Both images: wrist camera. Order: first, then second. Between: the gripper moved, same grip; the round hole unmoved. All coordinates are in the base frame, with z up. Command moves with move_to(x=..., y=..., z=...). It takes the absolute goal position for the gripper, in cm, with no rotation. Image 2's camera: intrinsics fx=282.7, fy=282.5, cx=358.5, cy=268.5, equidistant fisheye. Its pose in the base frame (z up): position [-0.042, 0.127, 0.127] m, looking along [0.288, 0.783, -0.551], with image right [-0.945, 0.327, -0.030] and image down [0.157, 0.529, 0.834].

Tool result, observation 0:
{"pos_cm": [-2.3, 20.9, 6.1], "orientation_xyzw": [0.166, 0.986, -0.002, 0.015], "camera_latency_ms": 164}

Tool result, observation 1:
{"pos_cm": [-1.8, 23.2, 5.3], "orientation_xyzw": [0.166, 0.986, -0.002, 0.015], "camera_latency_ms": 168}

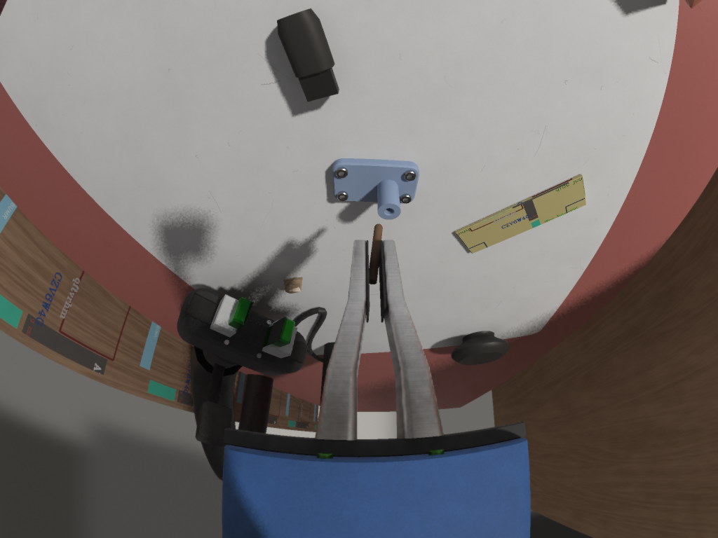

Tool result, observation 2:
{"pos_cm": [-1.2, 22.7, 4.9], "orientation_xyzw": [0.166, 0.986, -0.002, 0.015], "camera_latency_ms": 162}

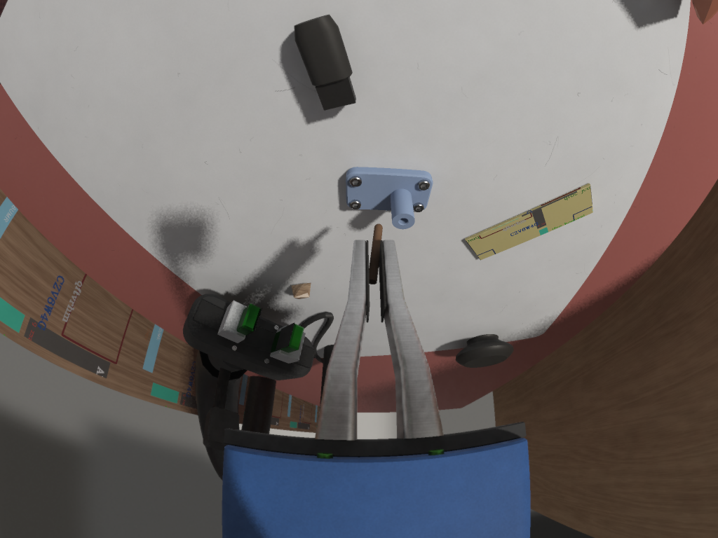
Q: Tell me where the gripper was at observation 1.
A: [-1.8, 23.2, 5.3]
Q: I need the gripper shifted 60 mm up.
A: move_to(x=-1.2, y=22.7, z=10.9)
